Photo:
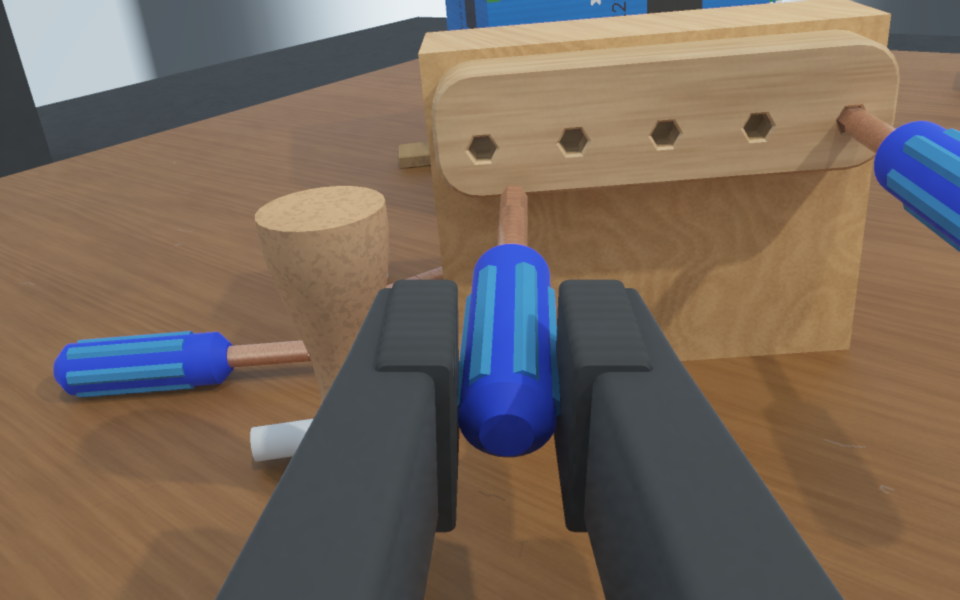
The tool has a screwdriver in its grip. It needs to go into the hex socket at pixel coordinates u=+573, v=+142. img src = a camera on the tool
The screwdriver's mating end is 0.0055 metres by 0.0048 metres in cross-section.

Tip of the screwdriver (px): (514, 195)
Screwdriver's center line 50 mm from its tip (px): (509, 331)
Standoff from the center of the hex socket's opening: 0.29 cm
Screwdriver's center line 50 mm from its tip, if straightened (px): (525, 302)
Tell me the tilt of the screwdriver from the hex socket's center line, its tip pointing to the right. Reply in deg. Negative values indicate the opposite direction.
4
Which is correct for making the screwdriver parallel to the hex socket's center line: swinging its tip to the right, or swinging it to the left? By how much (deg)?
Left, 4 degrees
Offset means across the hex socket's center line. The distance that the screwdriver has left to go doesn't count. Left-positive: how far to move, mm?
-14.2 mm
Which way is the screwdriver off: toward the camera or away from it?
Away from the camera, 7.1 mm.
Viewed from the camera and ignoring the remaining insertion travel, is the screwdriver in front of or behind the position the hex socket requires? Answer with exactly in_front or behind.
behind
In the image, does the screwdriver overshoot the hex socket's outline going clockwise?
Yes.
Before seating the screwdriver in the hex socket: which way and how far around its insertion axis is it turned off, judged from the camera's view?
clockwise 5°
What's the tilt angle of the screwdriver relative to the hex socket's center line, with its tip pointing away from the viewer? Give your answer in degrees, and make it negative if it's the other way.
-5
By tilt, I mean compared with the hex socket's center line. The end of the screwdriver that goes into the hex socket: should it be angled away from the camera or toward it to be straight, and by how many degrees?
Away from the camera, 5°
